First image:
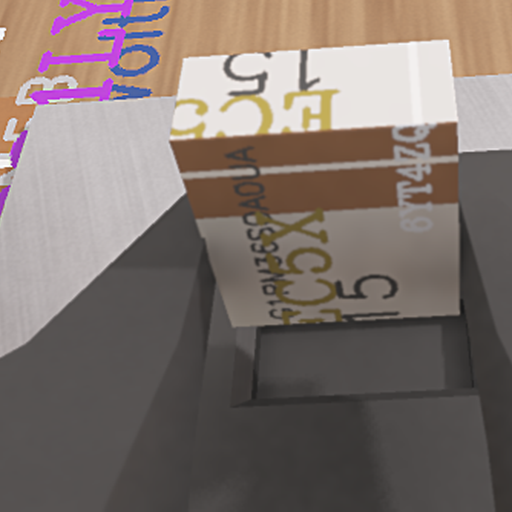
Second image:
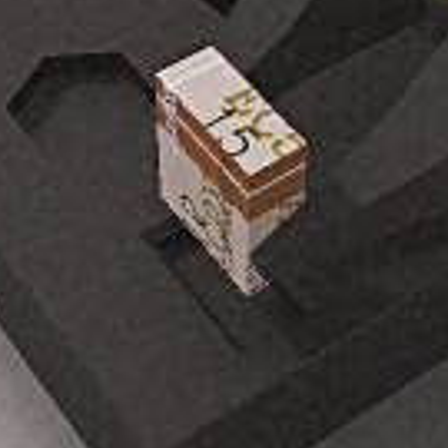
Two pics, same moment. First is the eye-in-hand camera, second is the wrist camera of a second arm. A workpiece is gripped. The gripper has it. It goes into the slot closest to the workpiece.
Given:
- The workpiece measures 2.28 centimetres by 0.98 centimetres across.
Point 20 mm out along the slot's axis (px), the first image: (343, 230)
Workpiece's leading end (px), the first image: (345, 280)

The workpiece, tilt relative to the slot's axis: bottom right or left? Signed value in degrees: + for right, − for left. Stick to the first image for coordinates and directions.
0

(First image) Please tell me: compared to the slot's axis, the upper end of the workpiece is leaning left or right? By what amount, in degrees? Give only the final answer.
0°
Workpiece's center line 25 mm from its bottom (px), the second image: (229, 120)
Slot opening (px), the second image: (229, 270)
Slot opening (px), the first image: (360, 338)
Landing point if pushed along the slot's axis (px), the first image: (354, 336)

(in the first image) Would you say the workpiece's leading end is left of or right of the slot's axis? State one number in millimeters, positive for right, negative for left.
-1

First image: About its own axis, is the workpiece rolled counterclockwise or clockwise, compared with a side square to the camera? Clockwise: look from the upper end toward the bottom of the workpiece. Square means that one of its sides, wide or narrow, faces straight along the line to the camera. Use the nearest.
Clockwise
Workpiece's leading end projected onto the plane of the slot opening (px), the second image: (230, 274)
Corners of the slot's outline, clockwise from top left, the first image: (255, 301), (464, 289), (474, 379), (248, 391)
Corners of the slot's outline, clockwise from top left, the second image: (155, 236), (214, 203), (306, 305), (245, 342)
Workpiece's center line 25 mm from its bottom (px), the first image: (317, 110)
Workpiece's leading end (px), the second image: (229, 230)
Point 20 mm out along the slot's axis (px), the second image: (229, 189)
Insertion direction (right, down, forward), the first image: [0.08, 0.68, 0.73]
